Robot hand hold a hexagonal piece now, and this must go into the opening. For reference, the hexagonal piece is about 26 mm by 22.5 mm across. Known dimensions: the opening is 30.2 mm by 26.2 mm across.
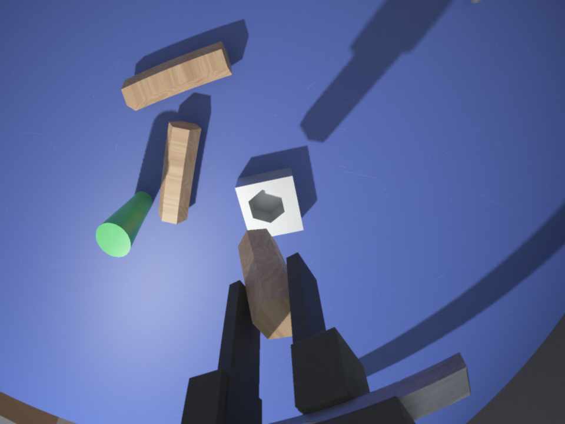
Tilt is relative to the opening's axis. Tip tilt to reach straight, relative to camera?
8° toward the camera.
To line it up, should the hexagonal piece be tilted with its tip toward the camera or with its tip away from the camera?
Tilt it 8° with its tip toward the camera.
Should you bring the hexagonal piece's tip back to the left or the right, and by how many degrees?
The right, 9°
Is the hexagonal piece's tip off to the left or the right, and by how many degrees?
The left, 9°
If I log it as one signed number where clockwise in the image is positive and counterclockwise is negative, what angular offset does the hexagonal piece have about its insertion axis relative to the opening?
-18°
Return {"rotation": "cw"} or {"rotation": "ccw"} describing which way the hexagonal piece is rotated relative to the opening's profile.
{"rotation": "ccw"}
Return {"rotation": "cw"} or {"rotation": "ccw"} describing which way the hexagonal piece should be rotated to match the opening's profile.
{"rotation": "cw"}
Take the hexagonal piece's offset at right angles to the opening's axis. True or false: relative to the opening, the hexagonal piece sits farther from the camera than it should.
True
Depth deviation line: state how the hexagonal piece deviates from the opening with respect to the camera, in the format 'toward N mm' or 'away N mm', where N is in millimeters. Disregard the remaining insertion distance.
away 5.4 mm
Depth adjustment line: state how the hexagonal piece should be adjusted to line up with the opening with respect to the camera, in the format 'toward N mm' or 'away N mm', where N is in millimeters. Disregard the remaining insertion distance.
toward 5.4 mm
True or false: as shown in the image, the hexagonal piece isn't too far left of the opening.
False
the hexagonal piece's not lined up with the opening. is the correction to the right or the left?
to the right
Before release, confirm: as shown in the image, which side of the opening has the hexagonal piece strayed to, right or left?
Left
